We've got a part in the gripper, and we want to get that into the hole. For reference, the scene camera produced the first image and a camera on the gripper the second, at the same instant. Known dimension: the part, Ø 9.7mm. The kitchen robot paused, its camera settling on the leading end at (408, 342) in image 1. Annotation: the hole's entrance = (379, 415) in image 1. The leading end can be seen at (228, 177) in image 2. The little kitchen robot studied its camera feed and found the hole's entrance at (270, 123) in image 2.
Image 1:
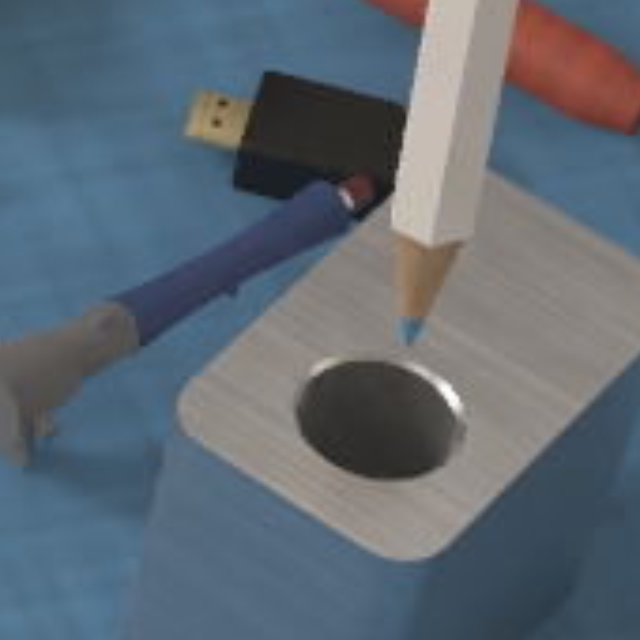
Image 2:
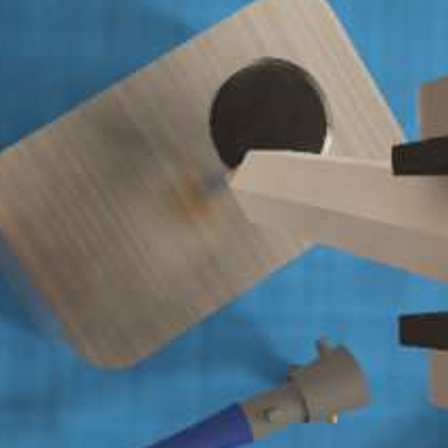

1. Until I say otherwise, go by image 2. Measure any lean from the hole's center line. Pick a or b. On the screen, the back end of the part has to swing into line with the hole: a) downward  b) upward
b
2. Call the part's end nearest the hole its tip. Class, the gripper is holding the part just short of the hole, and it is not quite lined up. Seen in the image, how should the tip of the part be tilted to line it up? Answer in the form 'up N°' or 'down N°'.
down 7°
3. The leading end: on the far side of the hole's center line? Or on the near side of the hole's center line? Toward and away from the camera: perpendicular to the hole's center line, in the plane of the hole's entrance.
Near side
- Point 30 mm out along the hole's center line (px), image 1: (438, 218)
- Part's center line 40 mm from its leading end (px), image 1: (465, 41)
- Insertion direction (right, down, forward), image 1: [-0.04, 0.62, 0.79]
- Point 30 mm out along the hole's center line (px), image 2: (352, 91)
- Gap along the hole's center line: 1.5 mm
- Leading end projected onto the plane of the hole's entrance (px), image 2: (225, 178)
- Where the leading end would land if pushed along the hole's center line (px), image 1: (405, 352)
